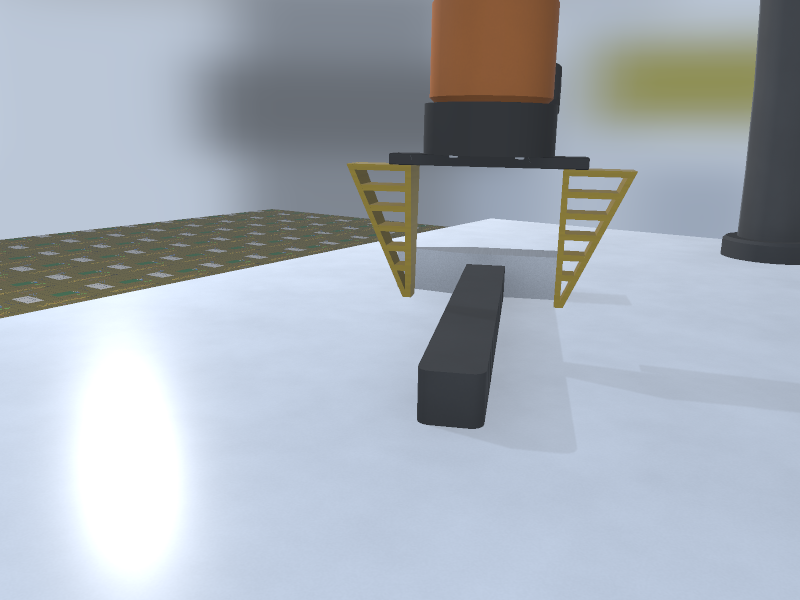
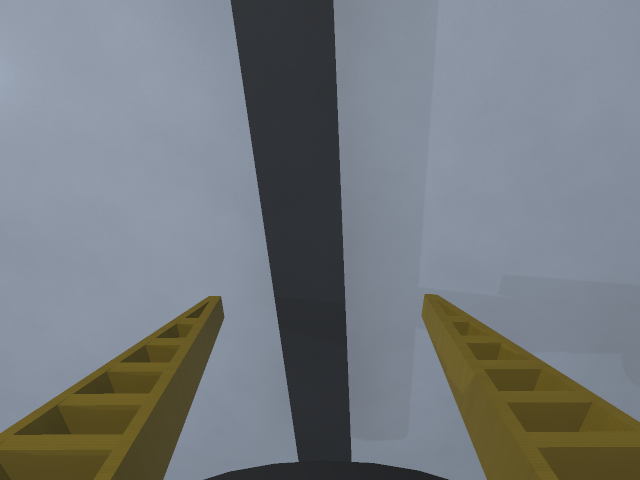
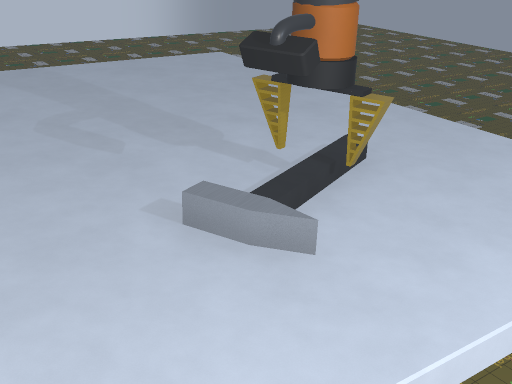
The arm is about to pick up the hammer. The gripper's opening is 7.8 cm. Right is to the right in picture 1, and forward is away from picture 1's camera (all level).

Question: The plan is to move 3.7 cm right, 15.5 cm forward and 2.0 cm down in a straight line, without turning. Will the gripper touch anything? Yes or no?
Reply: Yes
